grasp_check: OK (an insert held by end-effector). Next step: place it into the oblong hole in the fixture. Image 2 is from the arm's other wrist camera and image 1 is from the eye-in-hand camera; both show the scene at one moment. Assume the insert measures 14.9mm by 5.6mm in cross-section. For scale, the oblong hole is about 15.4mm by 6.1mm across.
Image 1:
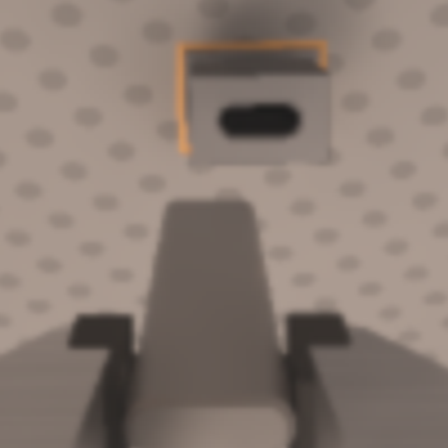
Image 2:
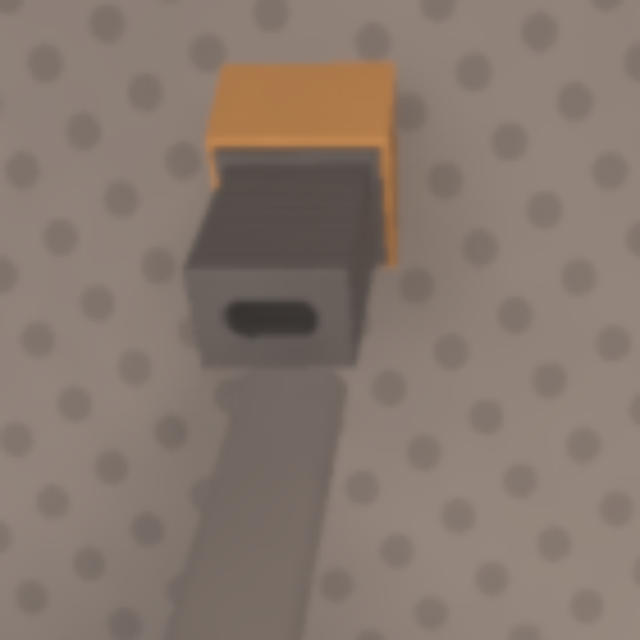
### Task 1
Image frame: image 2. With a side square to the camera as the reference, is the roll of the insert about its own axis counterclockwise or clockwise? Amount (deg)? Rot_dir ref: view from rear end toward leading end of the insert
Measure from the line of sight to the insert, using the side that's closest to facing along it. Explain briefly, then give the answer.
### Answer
Across its leading end, its midline runs from (246, 384) to (342, 385)
Square to the camera, that would run from (246, 370) to (341, 398)
So it's rolled about 18° counterclockwise
Answer: 18° counterclockwise
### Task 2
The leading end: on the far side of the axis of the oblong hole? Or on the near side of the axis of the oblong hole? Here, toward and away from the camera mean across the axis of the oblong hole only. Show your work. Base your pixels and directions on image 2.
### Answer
Leading end at (294, 384), oblong hole at (271, 321)
Gap along the axis ≈ 37.1 mm
Pushed straight in, it lands at (324, 260)
Its miss has a component of 75.9 px to the near side
Scale that way ≈ 5.79 px/mm
Offset = 75.9 / 5.79 = 13.1 mm
Answer: near side
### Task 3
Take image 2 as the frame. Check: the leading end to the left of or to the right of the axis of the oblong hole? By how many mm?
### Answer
5.6 mm right
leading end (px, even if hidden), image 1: (209, 214)
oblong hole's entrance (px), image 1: (260, 120)
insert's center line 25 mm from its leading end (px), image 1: (209, 250)
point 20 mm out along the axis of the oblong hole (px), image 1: (264, 135)
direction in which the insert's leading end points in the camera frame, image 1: [-0.01, -0.21, 0.98]
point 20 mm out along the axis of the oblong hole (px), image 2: (253, 386)
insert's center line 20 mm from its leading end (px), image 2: (274, 468)
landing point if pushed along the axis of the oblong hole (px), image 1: (209, 175)
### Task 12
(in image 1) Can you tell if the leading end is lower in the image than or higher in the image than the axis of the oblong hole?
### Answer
lower
